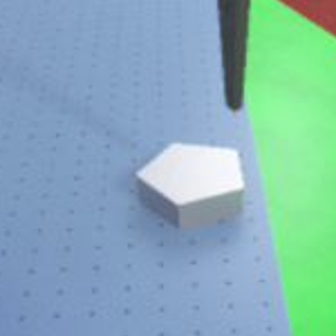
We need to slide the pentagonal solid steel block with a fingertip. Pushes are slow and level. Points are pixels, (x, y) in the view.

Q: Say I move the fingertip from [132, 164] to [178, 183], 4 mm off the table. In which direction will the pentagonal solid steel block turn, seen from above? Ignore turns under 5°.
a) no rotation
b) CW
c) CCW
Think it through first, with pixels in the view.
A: In the view, it goes mostly right.
The center of mass is at [194, 184]. Projected to the push's height, it's at [194, 189].
The push's line passes through the center of mass.
Pushing right, through the center of mass, slides it with almost no turn.
Answer: a
